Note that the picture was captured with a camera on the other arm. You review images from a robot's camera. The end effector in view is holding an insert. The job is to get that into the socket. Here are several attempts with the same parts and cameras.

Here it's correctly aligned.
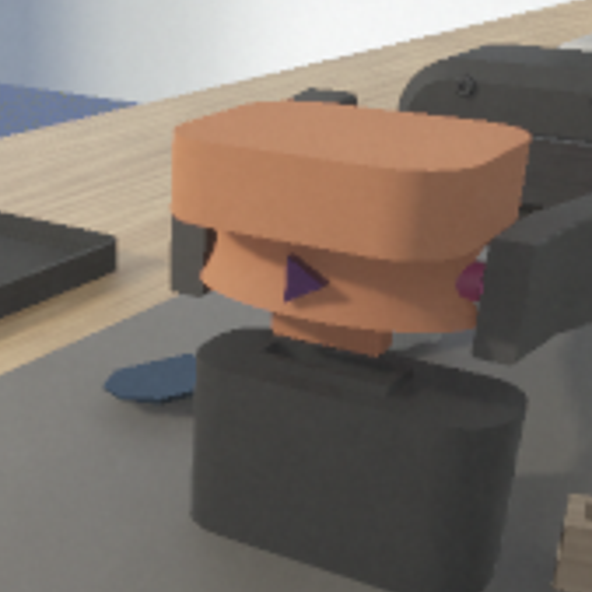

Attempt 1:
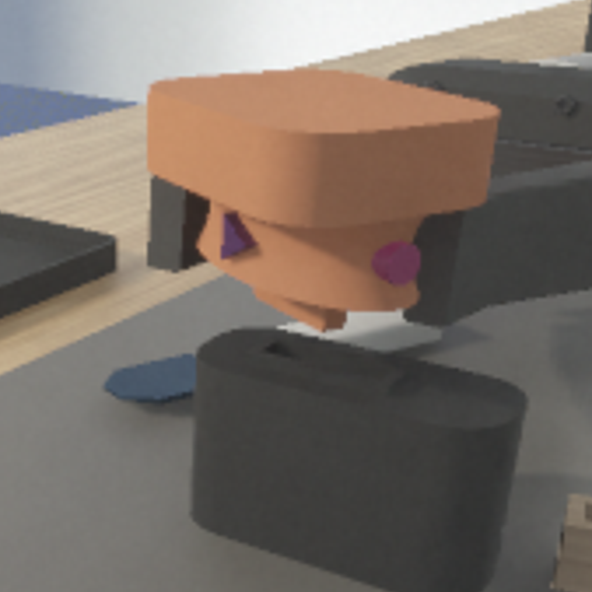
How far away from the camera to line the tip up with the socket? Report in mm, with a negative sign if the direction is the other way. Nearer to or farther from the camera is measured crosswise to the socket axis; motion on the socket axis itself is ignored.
2
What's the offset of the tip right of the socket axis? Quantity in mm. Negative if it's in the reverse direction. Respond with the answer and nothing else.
-7
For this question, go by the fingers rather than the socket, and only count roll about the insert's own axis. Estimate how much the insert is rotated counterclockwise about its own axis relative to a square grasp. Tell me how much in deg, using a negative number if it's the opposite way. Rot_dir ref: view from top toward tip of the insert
-28
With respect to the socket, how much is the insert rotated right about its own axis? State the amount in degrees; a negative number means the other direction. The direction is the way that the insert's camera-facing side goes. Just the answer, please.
-28
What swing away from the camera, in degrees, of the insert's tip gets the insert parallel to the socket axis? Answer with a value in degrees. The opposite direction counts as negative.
0
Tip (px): (297, 312)
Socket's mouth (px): (328, 359)

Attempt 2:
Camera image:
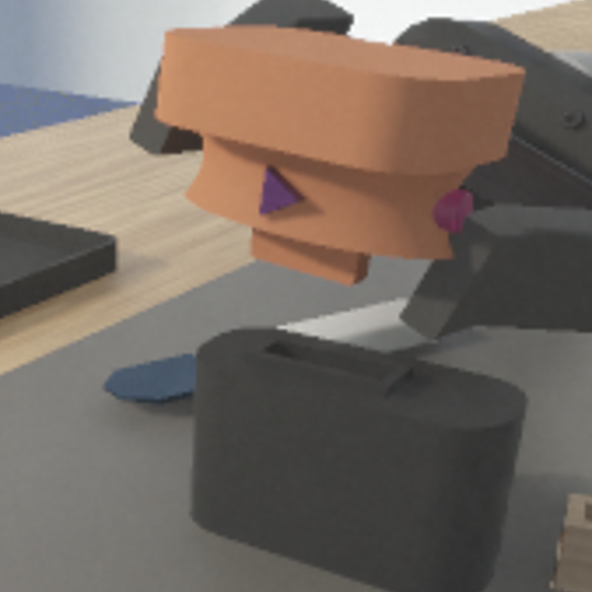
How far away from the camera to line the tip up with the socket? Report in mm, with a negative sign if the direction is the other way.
-3
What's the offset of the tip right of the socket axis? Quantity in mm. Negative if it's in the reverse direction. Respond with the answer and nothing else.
-6
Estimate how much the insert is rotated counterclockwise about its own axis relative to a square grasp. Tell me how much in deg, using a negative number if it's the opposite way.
-4
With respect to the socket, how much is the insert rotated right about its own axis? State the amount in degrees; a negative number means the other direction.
-4
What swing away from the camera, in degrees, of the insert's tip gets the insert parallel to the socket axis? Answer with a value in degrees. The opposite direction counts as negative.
2
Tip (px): (306, 269)
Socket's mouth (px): (328, 359)

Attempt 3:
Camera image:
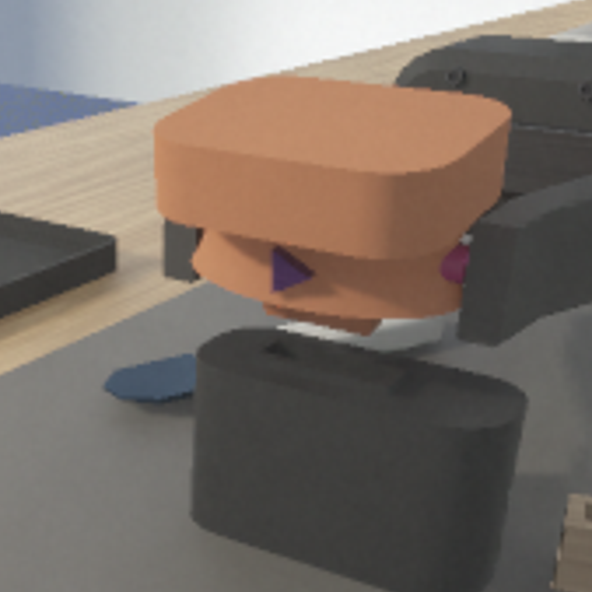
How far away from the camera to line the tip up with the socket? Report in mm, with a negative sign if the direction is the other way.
-6
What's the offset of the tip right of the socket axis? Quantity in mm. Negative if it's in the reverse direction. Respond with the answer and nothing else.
-2
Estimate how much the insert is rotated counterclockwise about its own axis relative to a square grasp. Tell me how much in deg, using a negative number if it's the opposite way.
0
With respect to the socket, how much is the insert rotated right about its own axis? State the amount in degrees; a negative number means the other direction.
0
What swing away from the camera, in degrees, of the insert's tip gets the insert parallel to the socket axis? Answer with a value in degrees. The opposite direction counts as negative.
-6
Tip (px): (321, 320)
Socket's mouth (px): (328, 359)

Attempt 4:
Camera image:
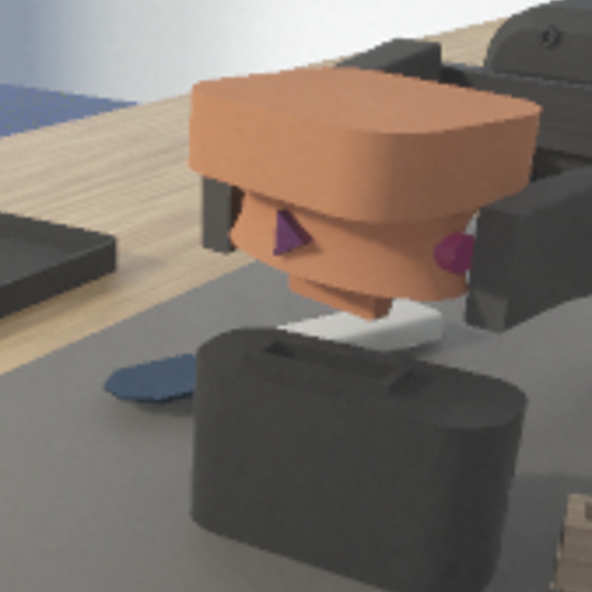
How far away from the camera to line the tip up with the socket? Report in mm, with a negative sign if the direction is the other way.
-10
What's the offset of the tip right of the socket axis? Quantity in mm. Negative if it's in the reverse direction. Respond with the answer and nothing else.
1
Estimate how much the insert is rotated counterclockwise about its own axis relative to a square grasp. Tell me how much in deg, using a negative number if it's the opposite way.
-8
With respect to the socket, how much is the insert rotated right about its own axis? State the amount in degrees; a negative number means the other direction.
-19
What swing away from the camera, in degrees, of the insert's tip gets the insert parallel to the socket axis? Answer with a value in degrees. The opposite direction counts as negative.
0
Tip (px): (337, 303)
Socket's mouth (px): (328, 359)

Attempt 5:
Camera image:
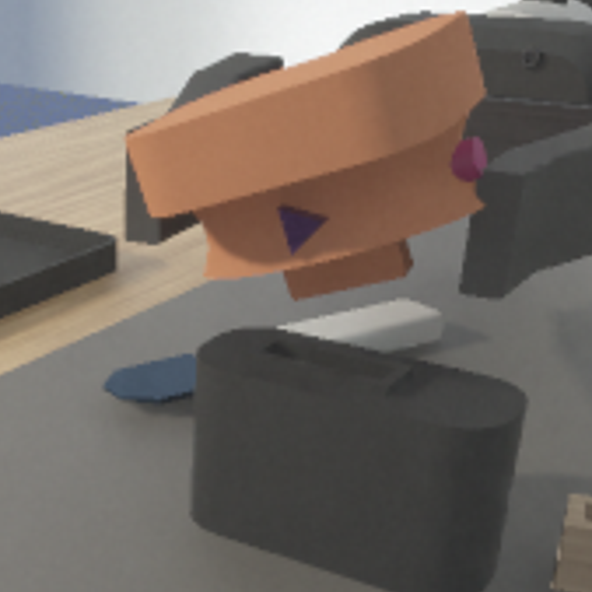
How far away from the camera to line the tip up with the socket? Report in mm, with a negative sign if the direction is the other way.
1
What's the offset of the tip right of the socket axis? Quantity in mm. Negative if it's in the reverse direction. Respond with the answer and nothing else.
3
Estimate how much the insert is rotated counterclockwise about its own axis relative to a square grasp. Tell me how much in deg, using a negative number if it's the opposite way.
1
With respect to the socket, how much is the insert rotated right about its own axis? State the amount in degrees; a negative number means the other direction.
6
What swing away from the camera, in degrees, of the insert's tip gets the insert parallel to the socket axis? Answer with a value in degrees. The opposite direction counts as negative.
3
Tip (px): (352, 285)
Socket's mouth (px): (328, 359)

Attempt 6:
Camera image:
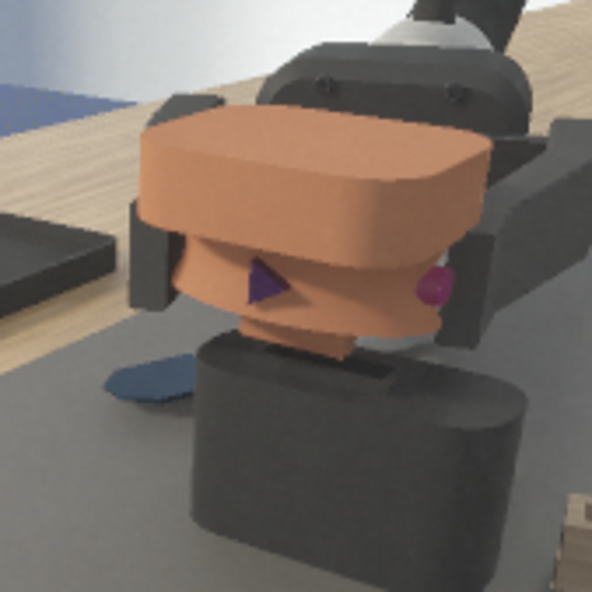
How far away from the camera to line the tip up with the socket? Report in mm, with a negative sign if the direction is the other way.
-3
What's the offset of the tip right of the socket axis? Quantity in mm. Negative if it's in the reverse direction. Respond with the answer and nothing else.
-7
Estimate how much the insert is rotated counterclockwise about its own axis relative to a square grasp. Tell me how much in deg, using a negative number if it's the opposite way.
-16
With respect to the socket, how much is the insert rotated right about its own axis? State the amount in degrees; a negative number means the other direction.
-1
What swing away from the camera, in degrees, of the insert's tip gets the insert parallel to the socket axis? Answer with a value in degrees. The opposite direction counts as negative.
-1
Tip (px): (295, 342)
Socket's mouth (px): (328, 359)

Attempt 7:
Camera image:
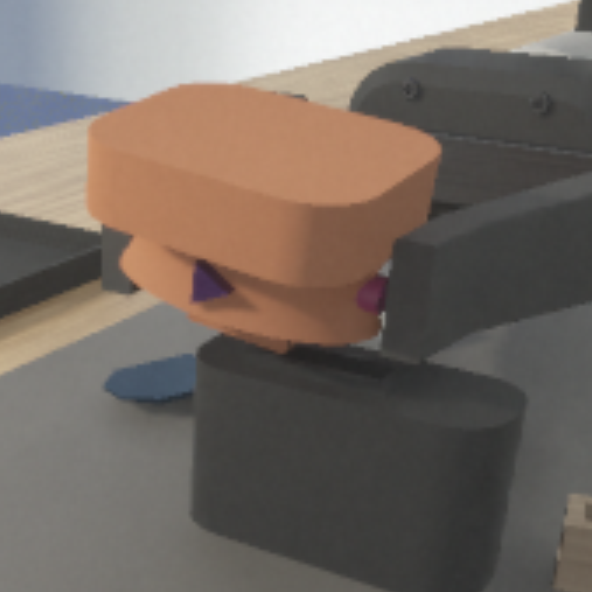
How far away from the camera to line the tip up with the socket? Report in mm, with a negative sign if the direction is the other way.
-5
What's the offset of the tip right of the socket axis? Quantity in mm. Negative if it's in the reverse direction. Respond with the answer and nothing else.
-18
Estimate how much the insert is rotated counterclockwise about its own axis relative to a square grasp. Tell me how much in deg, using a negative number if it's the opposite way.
0
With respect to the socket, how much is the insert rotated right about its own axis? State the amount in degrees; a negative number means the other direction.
-1
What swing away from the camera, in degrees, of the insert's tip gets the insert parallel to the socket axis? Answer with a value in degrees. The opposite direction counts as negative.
-8
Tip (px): (241, 332)
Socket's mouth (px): (328, 359)
